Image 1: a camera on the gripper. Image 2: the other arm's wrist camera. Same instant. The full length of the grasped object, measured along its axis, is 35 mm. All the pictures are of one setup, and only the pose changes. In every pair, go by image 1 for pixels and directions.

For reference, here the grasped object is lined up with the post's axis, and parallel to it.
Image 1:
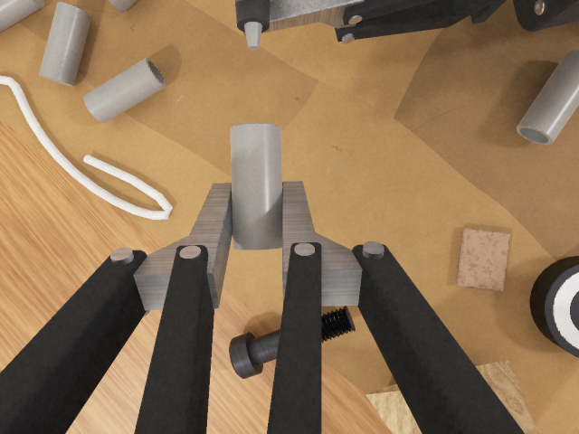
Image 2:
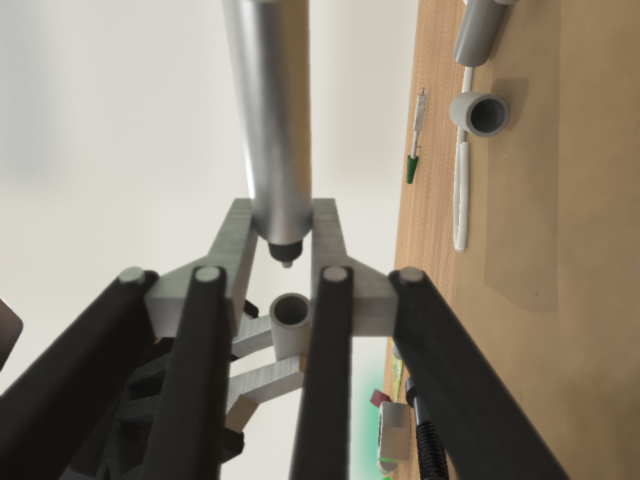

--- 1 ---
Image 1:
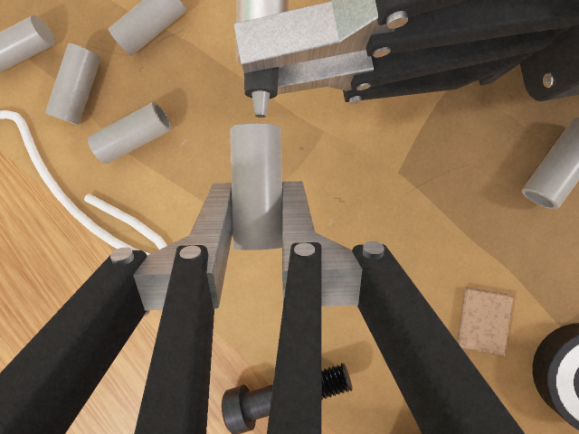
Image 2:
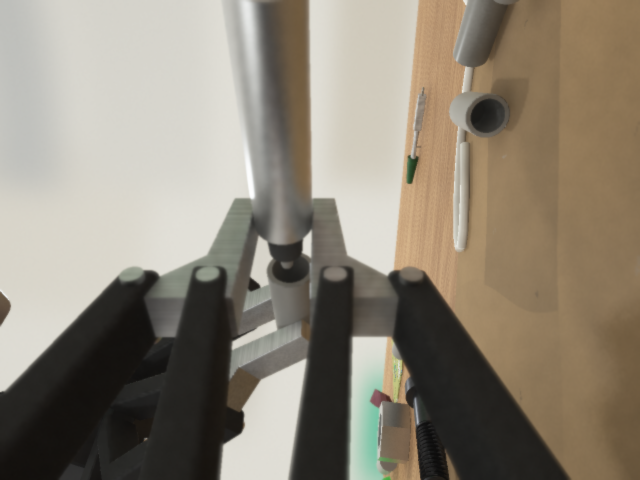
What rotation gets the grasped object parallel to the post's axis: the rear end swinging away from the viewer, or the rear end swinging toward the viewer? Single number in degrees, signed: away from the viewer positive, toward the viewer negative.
-2
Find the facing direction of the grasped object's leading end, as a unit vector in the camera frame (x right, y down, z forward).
[-0.02, -1.00, 0.00]

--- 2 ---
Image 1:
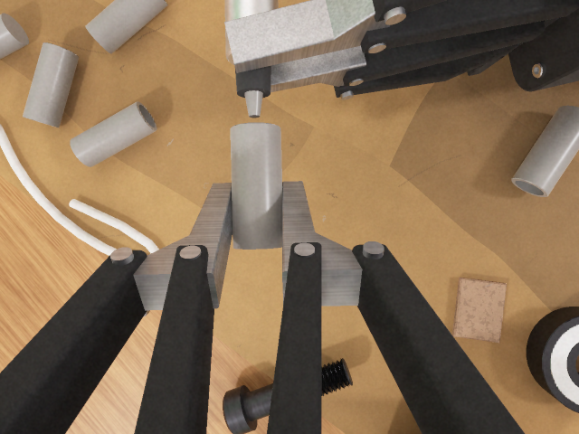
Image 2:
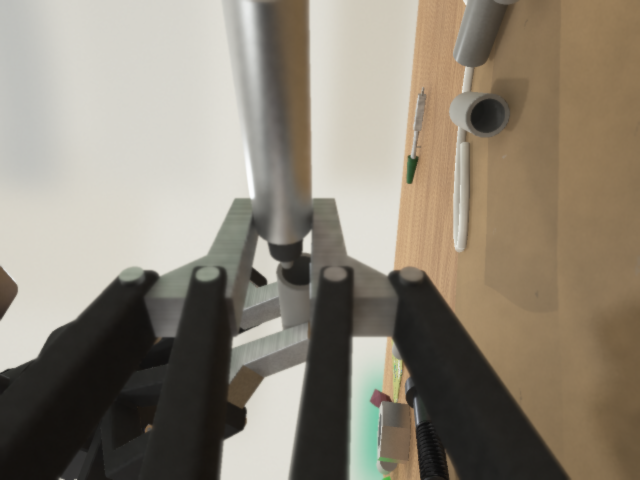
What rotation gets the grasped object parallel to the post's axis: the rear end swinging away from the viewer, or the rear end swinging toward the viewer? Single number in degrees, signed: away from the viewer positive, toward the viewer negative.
0
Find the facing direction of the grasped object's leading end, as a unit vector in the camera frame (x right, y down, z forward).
[-0.02, -1.00, 0.02]

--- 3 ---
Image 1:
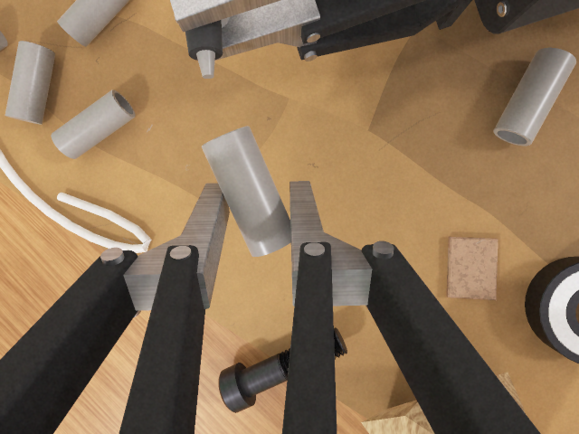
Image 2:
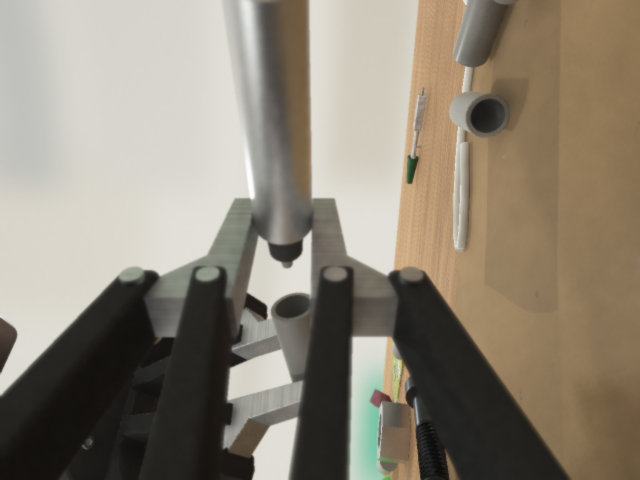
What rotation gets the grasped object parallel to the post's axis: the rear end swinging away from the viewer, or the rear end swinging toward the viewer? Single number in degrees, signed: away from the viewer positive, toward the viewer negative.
-9
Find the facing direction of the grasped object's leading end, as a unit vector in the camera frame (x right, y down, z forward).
[-0.39, -0.90, -0.17]
